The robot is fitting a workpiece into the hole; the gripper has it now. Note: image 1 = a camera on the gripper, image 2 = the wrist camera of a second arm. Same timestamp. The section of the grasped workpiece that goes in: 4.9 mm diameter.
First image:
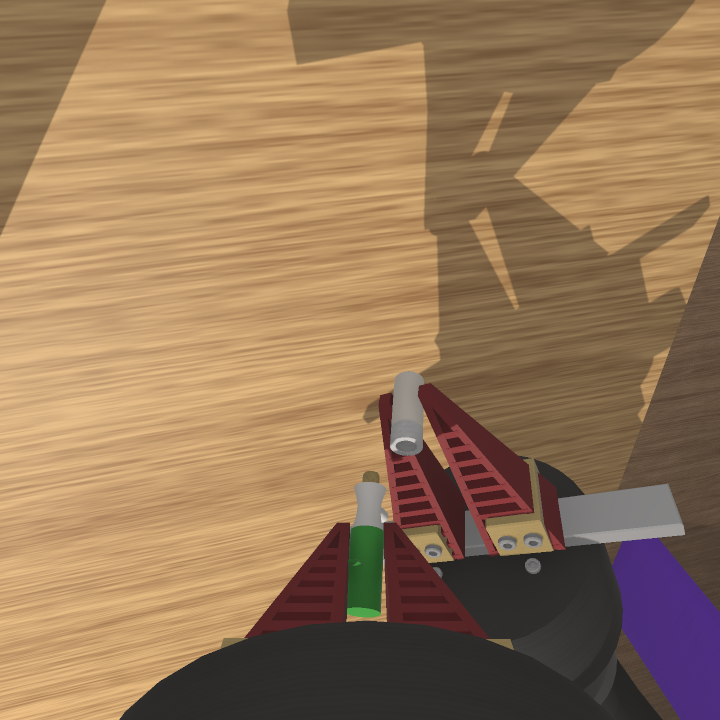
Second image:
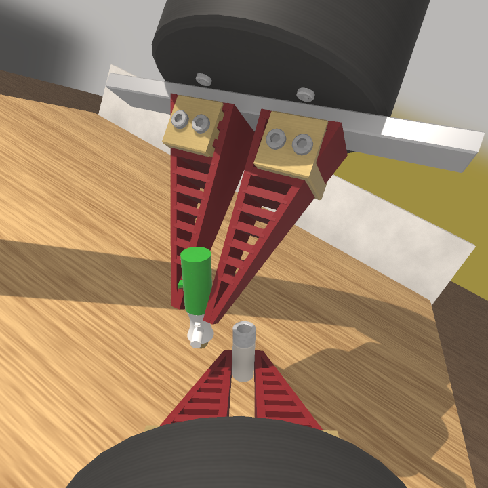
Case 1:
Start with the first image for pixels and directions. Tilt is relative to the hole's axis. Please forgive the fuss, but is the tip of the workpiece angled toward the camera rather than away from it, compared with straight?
Yes

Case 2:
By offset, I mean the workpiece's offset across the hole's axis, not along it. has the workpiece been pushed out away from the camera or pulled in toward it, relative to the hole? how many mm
pushed out away from the camera, 15.5 mm

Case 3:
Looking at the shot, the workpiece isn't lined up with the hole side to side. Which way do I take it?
Right

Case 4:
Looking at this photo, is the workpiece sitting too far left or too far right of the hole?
It's sitting too far left.
